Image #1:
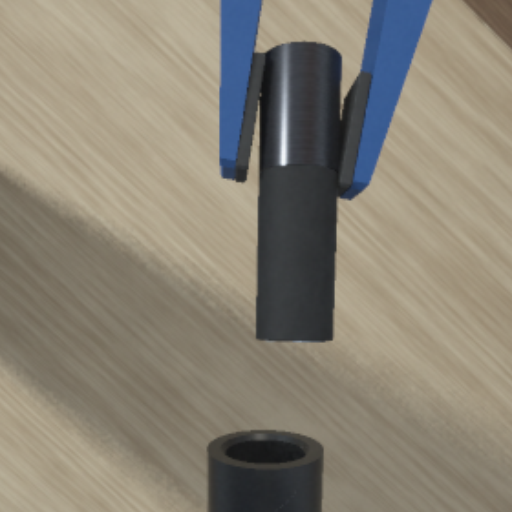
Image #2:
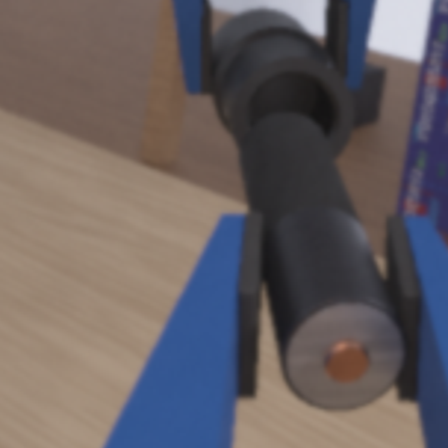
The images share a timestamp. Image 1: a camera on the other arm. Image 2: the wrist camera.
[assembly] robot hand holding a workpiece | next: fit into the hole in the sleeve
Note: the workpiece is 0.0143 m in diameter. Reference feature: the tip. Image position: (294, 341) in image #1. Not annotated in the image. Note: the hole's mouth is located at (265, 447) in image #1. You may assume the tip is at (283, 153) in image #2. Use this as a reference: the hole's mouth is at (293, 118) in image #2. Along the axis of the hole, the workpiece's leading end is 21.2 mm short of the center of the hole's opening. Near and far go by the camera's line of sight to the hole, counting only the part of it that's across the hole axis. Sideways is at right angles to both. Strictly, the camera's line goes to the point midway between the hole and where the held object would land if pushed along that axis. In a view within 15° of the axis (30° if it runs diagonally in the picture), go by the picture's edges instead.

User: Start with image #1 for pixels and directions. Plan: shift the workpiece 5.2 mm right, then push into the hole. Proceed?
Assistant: No. That move goes the wrong way. Swing the workpiece's back end 7.6° toward the camera, pivoting on its tip. Shift the workpiece 5.2 mm left. Then push it straight in.
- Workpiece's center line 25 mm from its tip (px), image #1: (297, 203)
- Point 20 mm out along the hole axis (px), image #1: (266, 346)
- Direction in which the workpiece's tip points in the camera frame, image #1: [-0.02, 0.99, 0.11]
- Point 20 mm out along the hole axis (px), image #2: (313, 153)
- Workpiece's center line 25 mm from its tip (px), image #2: (308, 236)
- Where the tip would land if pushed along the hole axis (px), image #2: (264, 116)
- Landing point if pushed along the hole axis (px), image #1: (291, 448)
